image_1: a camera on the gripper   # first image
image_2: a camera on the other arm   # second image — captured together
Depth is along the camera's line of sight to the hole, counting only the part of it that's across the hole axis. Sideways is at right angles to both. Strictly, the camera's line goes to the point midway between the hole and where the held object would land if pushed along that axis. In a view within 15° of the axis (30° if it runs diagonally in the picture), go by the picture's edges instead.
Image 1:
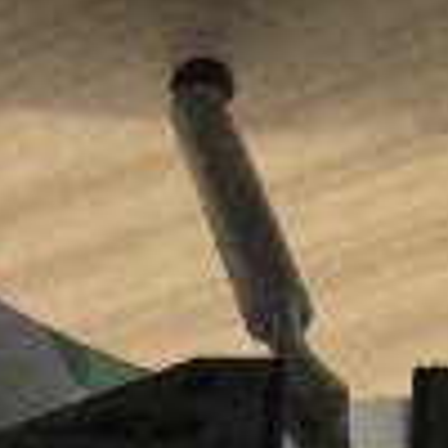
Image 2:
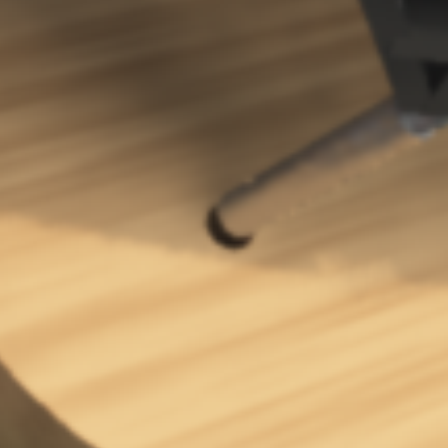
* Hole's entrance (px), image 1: [203, 85]
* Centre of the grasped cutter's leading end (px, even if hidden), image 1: [195, 104]
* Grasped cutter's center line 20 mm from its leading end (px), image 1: [258, 261]
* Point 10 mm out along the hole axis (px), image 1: [197, 152]
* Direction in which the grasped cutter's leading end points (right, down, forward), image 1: [-0.27, -0.48, 0.84]
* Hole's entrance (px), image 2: [230, 226]
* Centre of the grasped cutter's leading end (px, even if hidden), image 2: [235, 215]
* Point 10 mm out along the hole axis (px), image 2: [267, 180]
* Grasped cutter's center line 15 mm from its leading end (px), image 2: [332, 159]
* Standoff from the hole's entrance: 2.6 mm
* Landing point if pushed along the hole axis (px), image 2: [226, 227]
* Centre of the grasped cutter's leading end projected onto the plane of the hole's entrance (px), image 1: [196, 87]
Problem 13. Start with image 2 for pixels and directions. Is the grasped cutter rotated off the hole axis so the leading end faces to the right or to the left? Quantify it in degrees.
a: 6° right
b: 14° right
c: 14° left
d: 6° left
c
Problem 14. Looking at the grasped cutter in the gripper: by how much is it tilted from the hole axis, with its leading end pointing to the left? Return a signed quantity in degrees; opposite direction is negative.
14
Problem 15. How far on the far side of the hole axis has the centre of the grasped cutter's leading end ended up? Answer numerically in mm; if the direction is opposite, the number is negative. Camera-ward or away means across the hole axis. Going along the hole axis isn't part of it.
-0.4
